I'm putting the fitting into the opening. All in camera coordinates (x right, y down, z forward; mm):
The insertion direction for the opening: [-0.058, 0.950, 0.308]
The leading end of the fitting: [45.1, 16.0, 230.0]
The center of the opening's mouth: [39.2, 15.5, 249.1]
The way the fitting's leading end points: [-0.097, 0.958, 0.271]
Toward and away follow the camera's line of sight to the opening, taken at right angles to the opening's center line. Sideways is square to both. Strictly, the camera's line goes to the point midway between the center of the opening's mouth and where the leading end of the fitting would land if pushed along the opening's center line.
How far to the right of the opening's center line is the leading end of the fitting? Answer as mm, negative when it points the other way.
9.2
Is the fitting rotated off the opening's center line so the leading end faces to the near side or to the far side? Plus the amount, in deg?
3° to the near side
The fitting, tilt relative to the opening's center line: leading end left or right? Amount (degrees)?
2° left
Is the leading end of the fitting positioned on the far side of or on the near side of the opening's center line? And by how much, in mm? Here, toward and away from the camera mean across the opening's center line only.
16.8 mm to the near side
